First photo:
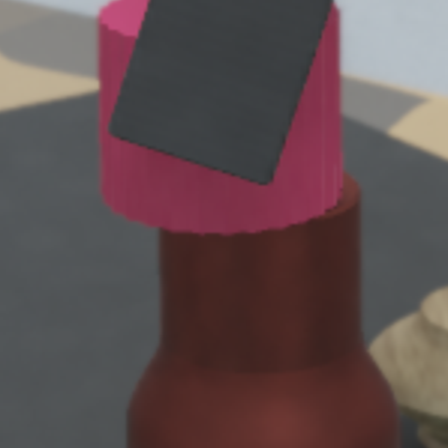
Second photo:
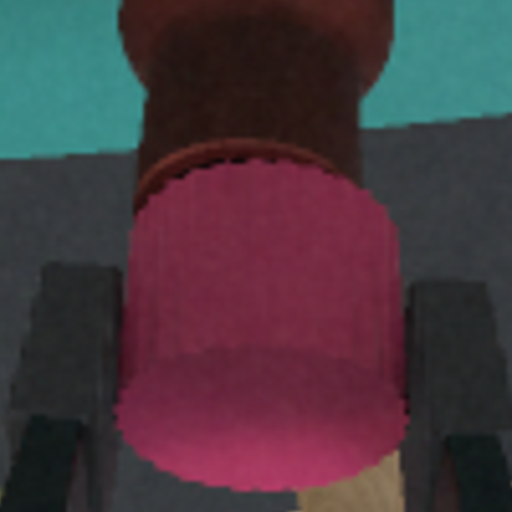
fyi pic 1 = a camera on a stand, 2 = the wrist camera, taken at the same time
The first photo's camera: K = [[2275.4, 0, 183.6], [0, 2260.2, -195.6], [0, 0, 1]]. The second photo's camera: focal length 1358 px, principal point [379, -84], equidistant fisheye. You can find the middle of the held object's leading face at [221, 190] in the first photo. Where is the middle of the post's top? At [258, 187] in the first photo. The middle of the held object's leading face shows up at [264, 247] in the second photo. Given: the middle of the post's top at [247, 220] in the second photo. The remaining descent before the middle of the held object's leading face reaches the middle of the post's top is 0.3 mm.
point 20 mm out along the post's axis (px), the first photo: [256, 38]
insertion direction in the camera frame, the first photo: [0.02, 0.98, 0.17]
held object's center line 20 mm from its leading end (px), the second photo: [262, 393]
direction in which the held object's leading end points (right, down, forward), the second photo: [-0.04, -0.62, 0.79]
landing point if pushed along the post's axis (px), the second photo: [264, 246]
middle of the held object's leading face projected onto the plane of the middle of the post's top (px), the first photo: [221, 192]

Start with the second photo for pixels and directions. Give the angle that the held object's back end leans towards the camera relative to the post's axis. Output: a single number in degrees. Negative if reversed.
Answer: 0.4

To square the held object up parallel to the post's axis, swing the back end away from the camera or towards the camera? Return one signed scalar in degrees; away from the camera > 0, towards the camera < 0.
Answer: 0.4

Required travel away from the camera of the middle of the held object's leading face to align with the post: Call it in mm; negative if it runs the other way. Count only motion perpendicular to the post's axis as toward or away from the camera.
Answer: -4.7

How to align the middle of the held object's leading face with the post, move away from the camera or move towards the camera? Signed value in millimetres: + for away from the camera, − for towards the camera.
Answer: -4.7

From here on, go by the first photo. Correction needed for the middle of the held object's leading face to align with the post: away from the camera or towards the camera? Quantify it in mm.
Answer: away, 1.8 mm

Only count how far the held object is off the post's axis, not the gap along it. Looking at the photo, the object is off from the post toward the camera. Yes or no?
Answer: Yes
